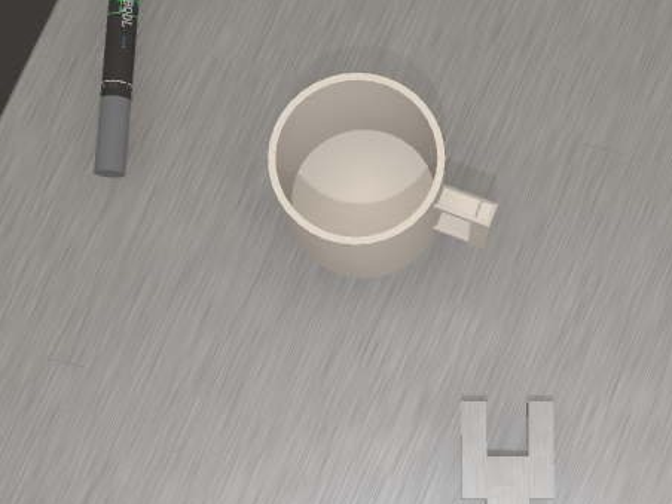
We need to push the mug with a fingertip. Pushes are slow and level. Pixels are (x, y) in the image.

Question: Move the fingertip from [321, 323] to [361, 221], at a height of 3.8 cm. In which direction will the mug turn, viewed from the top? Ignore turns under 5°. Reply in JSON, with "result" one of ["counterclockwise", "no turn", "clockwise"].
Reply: {"result": "no turn"}
